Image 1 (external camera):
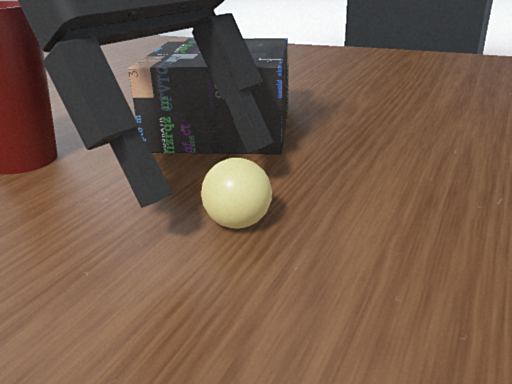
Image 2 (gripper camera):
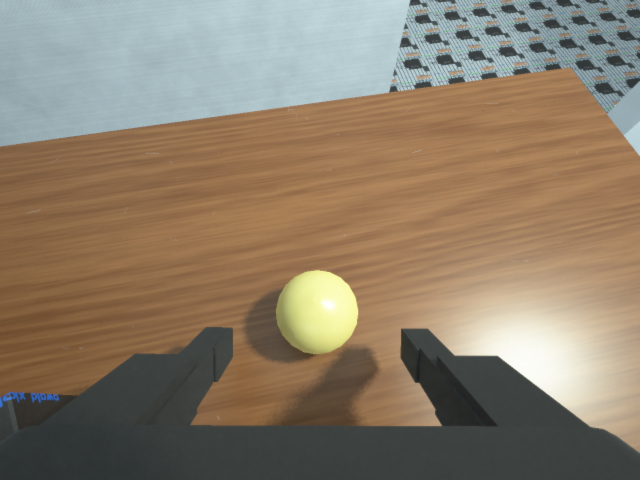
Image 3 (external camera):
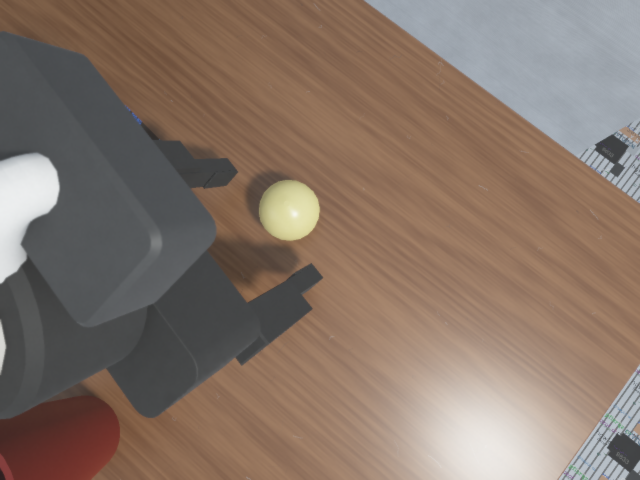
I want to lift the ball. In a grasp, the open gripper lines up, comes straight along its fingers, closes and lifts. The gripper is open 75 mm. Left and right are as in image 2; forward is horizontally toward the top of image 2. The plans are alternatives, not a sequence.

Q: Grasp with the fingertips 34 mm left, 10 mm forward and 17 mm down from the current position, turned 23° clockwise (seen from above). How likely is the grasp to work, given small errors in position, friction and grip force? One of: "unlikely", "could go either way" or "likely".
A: unlikely

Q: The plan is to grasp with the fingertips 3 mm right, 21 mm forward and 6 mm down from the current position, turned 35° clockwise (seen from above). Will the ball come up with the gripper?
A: Yes.

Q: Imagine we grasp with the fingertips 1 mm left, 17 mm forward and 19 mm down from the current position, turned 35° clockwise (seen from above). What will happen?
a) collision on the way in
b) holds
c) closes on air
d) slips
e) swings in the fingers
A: b

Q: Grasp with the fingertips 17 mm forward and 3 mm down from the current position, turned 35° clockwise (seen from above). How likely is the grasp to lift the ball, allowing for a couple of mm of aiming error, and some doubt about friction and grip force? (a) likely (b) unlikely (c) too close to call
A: a

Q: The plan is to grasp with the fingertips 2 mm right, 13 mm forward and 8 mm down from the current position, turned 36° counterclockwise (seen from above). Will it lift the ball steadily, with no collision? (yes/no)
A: yes

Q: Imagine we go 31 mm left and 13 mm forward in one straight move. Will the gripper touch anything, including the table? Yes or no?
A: Yes

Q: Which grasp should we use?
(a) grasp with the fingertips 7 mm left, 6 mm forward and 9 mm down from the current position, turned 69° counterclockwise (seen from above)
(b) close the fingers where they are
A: (a)

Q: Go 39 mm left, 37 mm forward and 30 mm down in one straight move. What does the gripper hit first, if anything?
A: The ball

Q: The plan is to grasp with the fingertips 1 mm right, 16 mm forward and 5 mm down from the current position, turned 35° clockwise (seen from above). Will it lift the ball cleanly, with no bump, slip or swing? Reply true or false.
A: true

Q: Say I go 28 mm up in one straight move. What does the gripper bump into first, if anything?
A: Nothing

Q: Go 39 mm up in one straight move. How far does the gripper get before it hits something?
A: All the way
